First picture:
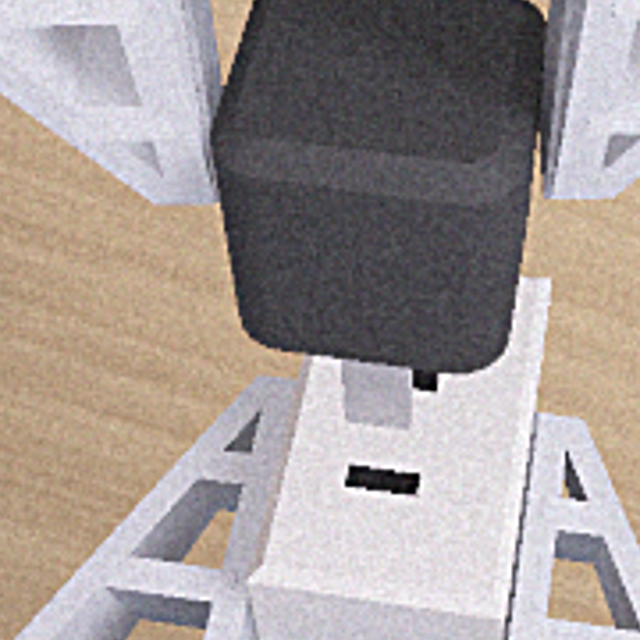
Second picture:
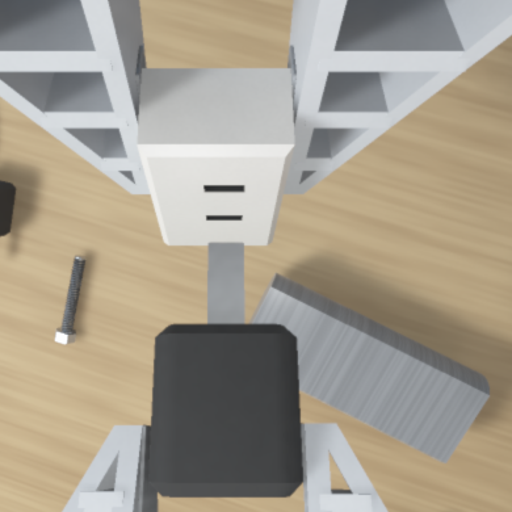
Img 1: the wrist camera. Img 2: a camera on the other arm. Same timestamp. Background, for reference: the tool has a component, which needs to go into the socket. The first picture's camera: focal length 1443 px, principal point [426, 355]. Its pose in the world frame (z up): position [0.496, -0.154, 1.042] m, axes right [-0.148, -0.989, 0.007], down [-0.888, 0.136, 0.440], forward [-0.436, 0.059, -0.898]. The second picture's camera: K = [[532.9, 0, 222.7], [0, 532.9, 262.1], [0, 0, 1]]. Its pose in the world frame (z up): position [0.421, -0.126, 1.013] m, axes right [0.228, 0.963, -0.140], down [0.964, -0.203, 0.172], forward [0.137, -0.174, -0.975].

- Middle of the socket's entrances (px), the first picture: [393, 427]
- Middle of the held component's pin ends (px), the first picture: [390, 367]
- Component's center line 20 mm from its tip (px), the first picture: [387, 238]
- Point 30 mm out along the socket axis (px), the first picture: [389, 246]
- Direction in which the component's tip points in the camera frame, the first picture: [-0.01, 0.57, 0.82]
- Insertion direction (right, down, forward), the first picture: [-0.01, 0.56, 0.83]
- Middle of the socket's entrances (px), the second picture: [224, 204]
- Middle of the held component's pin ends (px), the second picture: [225, 255]
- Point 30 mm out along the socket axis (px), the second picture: [224, 359]
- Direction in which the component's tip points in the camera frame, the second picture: [0.00, -0.94, 0.34]
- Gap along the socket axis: 10.4 mm
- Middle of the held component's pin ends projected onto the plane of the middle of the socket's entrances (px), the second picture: [225, 205]
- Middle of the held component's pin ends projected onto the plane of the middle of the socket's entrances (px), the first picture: [391, 423]
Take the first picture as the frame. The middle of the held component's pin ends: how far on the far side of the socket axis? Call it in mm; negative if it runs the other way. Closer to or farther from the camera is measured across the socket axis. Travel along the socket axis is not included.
0.5
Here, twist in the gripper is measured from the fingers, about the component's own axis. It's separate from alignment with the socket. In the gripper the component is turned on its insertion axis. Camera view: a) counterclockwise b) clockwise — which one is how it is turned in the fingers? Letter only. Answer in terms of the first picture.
b
